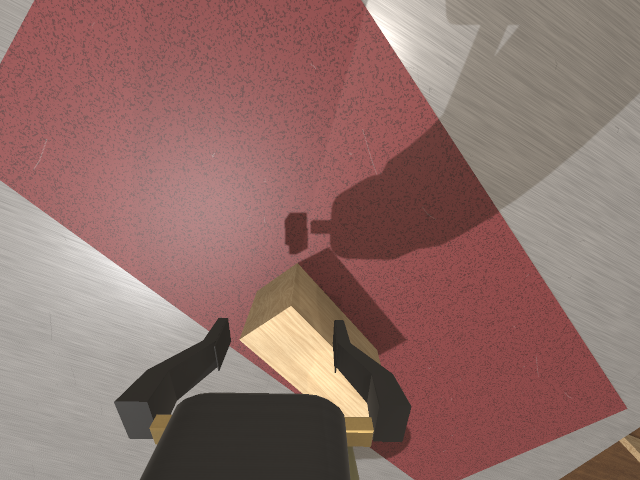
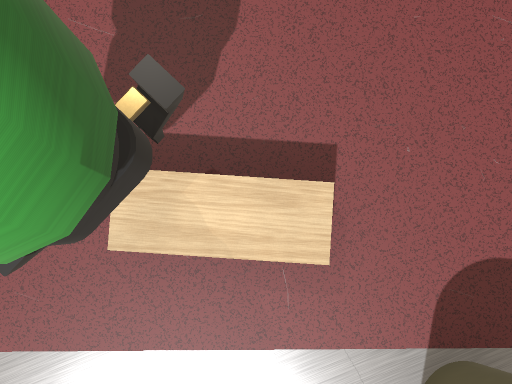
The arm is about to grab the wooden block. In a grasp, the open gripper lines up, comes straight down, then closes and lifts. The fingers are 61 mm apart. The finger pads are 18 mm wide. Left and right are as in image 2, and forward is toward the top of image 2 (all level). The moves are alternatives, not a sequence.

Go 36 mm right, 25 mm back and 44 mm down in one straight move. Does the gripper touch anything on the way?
Yes.

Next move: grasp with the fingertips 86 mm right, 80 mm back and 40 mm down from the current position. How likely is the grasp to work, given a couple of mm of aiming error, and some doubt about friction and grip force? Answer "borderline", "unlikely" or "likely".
unlikely

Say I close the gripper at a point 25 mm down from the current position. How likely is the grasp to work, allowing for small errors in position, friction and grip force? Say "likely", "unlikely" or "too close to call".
unlikely
